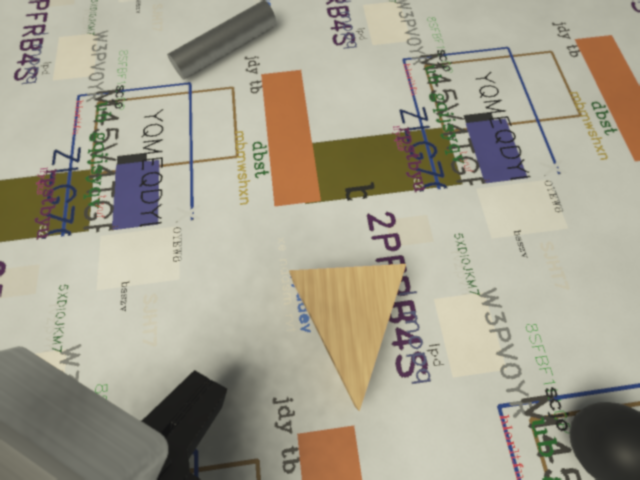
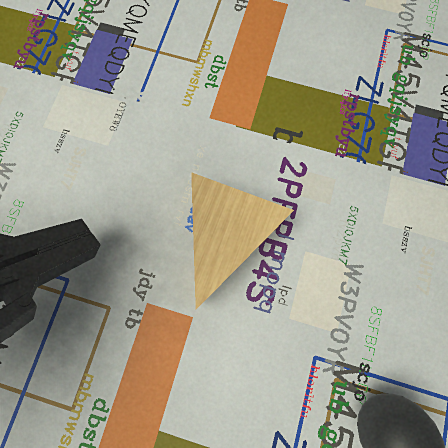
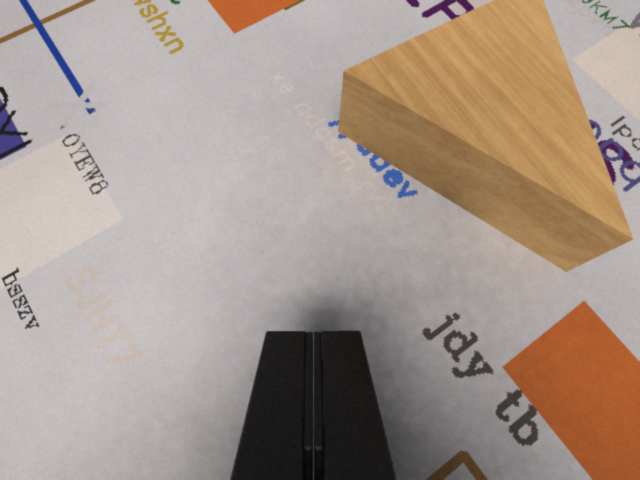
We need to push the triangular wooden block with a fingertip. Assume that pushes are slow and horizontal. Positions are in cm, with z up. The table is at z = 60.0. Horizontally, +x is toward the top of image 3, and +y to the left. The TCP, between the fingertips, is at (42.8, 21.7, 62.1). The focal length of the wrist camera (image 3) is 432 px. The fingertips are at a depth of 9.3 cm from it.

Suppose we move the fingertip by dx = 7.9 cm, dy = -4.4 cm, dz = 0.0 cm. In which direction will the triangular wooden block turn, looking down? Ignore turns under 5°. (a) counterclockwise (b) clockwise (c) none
b
